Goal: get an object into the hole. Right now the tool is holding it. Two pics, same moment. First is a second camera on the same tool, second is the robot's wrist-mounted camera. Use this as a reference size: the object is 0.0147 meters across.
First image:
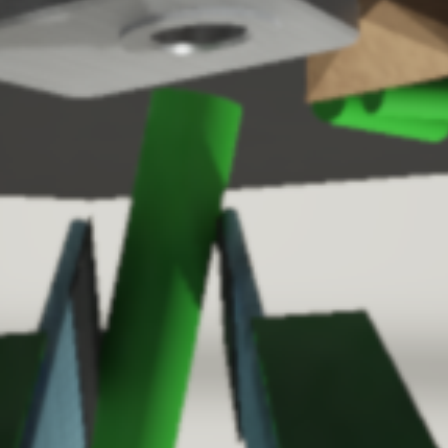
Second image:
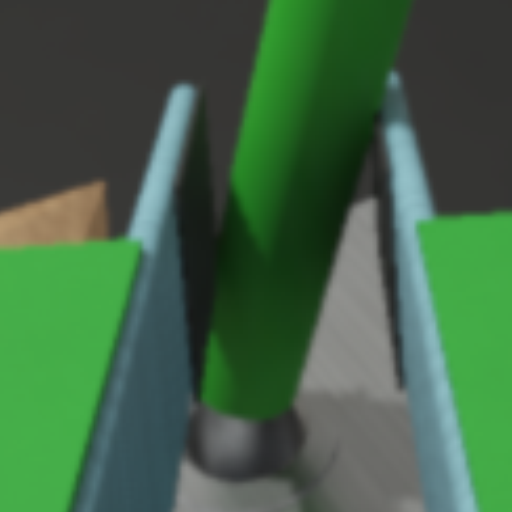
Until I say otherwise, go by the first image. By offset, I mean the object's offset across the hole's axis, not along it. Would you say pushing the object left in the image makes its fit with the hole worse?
Yes

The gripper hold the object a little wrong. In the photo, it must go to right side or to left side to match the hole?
Right side

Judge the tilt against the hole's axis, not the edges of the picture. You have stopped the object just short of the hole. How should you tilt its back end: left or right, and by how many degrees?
Right, 15°

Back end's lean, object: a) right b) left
b

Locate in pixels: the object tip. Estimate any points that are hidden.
(196, 100)

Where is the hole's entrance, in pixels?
(199, 38)

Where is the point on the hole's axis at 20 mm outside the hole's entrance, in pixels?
(208, 159)

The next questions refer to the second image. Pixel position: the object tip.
(244, 375)

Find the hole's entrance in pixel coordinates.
(242, 427)

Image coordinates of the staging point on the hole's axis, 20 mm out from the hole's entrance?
(228, 322)

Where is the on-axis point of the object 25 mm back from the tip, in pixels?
(280, 234)

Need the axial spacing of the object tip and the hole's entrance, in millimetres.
10.3 mm

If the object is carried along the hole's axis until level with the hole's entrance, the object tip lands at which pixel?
(251, 427)

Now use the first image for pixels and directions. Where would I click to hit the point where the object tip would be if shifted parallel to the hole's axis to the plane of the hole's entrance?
(192, 39)
